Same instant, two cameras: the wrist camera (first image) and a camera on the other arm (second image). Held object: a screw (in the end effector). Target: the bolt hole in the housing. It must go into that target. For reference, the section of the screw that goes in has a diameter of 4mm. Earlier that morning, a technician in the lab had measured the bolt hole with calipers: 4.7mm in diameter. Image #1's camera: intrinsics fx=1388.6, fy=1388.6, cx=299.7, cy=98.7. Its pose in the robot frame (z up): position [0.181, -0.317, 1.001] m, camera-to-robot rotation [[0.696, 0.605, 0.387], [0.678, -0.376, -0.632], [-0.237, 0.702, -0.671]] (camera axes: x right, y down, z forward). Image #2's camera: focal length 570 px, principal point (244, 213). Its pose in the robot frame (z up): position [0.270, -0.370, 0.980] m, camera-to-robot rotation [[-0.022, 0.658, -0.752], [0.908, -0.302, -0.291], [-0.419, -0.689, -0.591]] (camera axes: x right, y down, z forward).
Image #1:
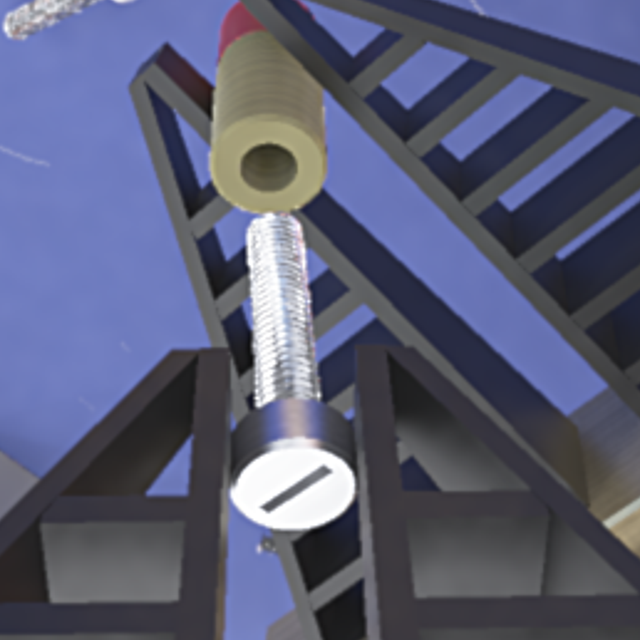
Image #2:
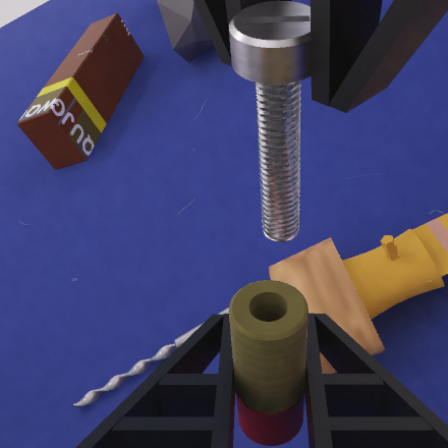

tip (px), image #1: (275, 231)
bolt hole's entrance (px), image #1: (268, 168)
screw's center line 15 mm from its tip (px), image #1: (287, 380)
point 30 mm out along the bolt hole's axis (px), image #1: (266, 427)
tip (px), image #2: (280, 230)
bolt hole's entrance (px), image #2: (268, 306)
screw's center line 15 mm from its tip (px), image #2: (278, 113)
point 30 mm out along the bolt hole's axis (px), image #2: (263, 71)
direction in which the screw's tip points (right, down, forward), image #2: [0.06, 0.72, 0.70]
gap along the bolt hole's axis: 11.3 mm
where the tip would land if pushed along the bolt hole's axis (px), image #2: (280, 301)
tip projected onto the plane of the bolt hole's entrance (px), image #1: (275, 150)
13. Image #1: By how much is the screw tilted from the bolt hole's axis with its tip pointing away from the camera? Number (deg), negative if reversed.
-4
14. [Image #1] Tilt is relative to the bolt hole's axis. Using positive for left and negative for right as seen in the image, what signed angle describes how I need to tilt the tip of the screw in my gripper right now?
-3°
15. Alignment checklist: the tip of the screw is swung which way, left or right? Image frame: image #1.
left
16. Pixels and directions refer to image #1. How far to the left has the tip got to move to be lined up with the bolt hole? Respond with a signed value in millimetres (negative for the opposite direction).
+0.5
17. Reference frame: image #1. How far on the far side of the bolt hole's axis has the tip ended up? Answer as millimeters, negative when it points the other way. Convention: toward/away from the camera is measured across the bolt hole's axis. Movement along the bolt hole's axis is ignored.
-1.6
